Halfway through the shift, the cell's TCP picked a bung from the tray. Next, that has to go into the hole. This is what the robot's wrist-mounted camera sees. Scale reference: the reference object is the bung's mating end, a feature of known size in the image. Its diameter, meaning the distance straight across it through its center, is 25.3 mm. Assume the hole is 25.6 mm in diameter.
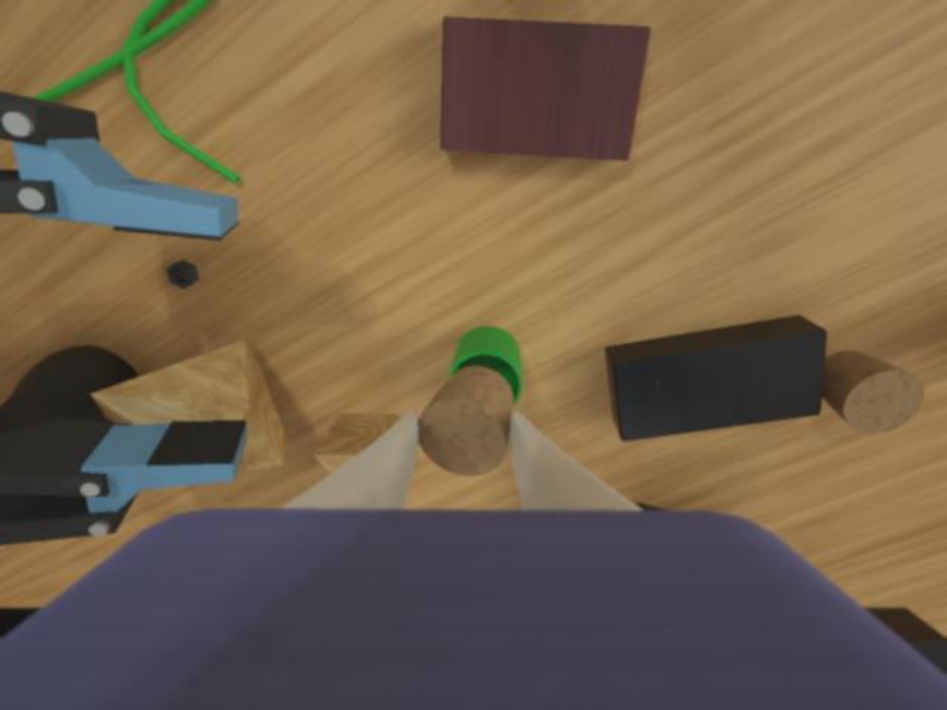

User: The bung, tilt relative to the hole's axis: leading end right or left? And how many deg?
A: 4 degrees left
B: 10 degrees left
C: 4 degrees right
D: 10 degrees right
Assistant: D
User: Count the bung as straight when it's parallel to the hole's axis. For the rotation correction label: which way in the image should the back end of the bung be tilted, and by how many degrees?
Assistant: Right, 10°
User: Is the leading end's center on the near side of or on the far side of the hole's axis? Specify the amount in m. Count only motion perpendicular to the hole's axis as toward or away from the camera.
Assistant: near side, 0.007 m
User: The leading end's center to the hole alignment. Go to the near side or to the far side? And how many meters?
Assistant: far side, 0.007 m
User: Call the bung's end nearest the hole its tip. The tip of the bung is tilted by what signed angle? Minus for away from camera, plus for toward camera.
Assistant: +6°
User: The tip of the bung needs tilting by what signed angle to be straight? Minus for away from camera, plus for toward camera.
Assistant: -6°
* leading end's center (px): (480,395)
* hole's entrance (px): (485,385)
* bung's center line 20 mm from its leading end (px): (463,433)
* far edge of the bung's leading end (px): (477,422)
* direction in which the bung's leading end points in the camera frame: [0.25, -0.46, 0.85]
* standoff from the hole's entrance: 0.021 m
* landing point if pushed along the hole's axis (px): (483,367)
